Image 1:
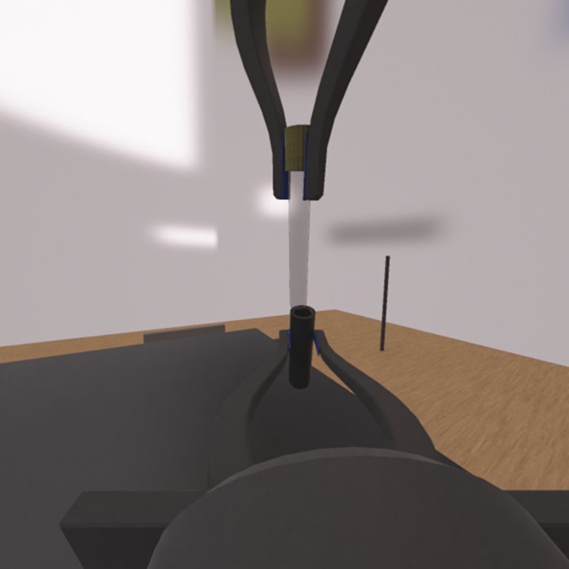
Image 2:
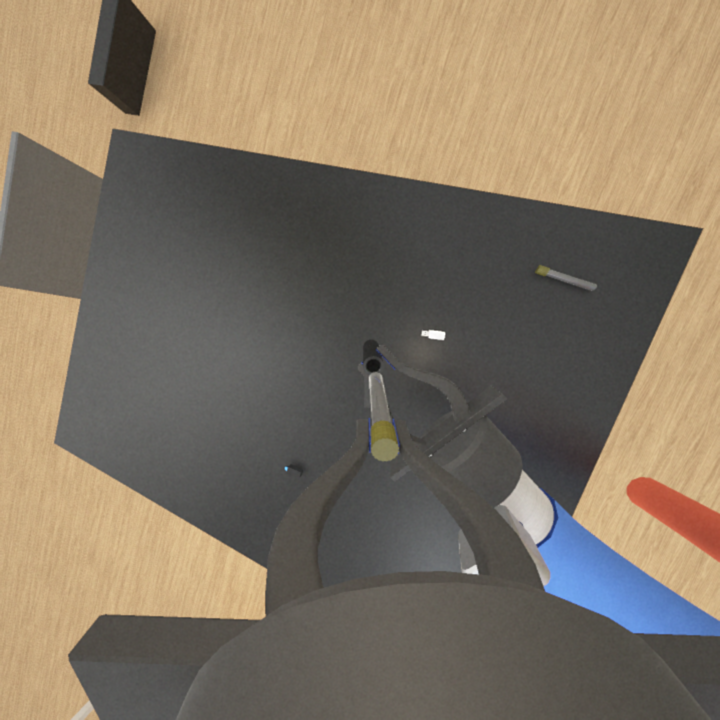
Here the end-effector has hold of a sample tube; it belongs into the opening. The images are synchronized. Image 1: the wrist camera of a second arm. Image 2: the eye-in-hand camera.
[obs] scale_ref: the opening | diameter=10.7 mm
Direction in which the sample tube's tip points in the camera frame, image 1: [0.02, 0.89, 0.45]
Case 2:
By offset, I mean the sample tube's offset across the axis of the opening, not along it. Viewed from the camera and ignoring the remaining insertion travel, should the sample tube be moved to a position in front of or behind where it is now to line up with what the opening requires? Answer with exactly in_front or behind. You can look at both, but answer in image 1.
behind
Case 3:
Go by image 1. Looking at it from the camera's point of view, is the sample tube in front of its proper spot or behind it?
front
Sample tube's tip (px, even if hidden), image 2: [375, 377]
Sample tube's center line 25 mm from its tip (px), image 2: [377, 392]
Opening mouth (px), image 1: [302, 311]
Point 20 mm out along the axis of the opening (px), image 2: [374, 375]
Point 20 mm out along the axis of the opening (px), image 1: [304, 281]
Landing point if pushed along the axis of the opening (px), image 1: [297, 316]
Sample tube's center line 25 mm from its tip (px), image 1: [298, 264]
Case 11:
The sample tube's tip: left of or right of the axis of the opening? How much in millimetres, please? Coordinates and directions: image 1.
2.9 mm left
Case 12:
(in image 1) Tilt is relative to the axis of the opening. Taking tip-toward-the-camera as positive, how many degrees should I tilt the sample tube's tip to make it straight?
2 degrees
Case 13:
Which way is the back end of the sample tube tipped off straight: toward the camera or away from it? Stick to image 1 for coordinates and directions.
The back end is tipped toward the camera.
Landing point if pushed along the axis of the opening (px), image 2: [375, 374]
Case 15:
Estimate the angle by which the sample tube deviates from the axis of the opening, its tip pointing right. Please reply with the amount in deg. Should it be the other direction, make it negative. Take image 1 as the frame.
+1
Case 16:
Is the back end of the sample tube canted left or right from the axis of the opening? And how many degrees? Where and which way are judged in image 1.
1° left
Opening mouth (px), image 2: [373, 366]
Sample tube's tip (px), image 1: [298, 305]
